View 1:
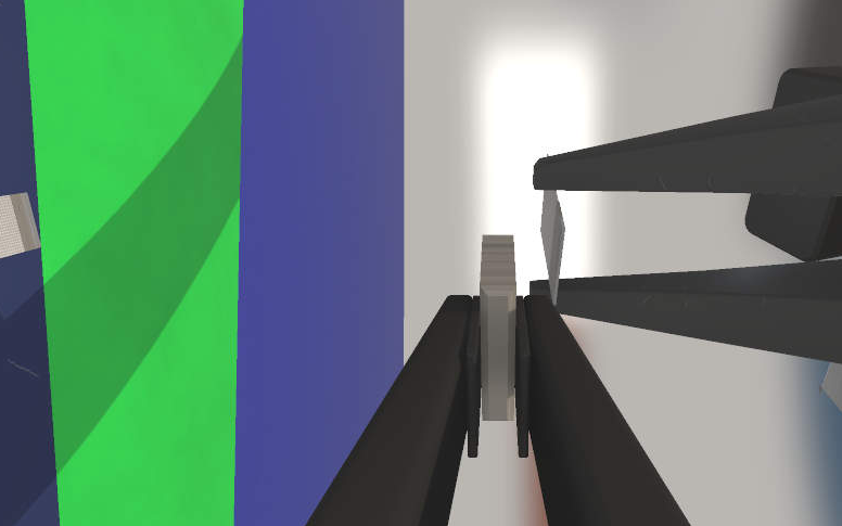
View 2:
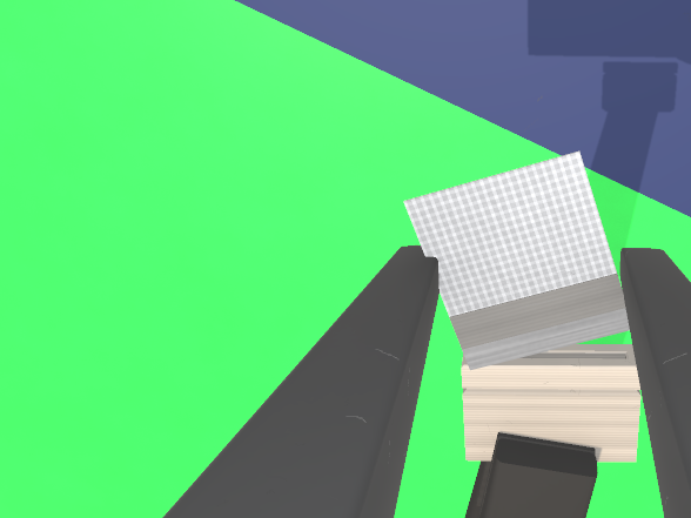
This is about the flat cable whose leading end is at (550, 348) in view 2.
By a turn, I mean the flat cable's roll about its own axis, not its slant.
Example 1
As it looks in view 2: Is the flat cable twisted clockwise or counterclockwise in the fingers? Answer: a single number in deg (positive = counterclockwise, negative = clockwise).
-1
